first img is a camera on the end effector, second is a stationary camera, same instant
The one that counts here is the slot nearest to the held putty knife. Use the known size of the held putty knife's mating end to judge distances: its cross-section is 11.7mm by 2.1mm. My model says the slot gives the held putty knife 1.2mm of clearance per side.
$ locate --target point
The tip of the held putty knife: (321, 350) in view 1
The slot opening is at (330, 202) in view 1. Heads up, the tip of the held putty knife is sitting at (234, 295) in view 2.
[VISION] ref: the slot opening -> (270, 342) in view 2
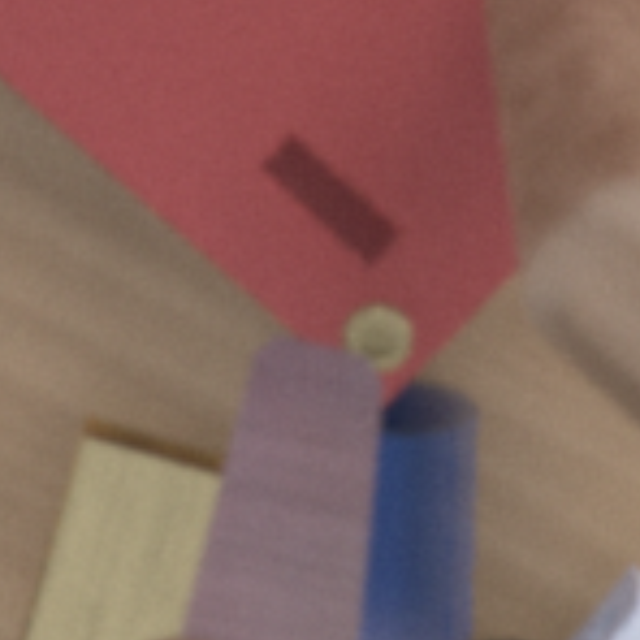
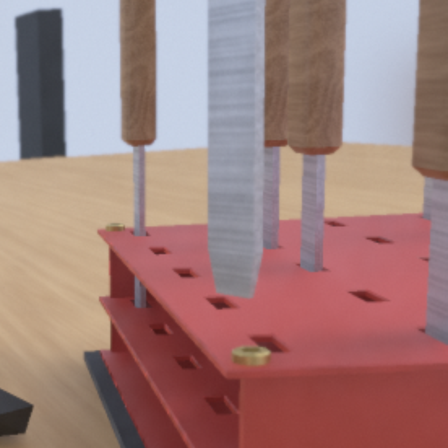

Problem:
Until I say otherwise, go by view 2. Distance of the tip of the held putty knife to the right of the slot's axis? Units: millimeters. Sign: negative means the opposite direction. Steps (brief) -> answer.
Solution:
Tip at (234, 295), slot at (270, 342)
Gap along the axis ≈ 10.8 mm
Pushed straight in, it lands at (234, 354)
Its miss has a component of 36.0 px to the left
Scale that way ≈ 5.66 px/mm
Offset = 36.0 / 5.66 = 6.4 mm
So: -6.4
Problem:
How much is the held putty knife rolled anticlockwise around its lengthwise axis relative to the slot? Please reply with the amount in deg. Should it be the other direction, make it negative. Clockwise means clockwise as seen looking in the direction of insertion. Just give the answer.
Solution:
29
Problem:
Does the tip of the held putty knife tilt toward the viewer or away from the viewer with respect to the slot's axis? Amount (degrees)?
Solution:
Toward, 1 deg
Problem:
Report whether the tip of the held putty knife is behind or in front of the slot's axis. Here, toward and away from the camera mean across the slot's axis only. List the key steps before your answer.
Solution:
View 2: tip at (234, 295), slot at (270, 342)
View 1: tip at (321, 350), slot at (330, 202)
Let g be the gap along the axis, d the offset away from view 2's camera, and s the offset to the right in view 2
s ≈ -6.4 mm
In view 2 it looks 8.4 mm out along the axis: 0.97 g + 0.24 d = 8.4
In view 1 it looks 13.5 mm out along the axis: 0.28 g - 0.74 d - 0.62 s = 13.5
Solving: g = 10.8 mm, d = -8.8 mm
So: In front
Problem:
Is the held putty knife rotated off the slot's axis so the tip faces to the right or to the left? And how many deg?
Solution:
0 deg
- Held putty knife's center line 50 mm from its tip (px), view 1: (281, 571)
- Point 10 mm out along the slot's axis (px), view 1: (326, 232)
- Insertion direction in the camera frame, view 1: [-0.01, -0.27, 0.96]
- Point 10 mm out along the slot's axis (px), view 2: (271, 290)
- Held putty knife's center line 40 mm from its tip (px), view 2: (235, 65)
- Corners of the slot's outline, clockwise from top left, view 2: (248, 335), (271, 333), (293, 351), (268, 352)
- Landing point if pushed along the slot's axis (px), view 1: (326, 312)
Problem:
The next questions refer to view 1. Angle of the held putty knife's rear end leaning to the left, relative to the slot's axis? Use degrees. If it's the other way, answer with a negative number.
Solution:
1
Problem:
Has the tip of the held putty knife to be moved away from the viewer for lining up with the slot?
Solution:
No
